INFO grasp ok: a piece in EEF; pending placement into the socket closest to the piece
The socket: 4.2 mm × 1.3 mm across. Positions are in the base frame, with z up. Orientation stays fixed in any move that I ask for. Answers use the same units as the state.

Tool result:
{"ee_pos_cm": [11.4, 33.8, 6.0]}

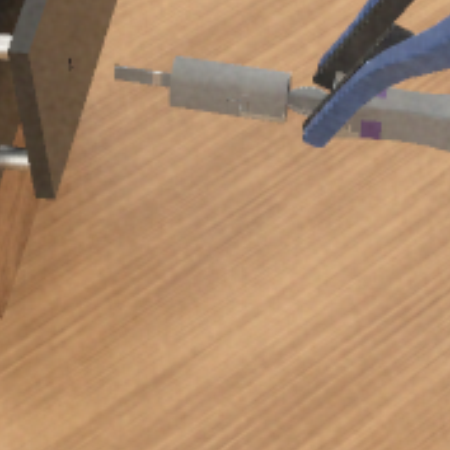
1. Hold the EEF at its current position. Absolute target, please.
[11.4, 33.8, 6.0]
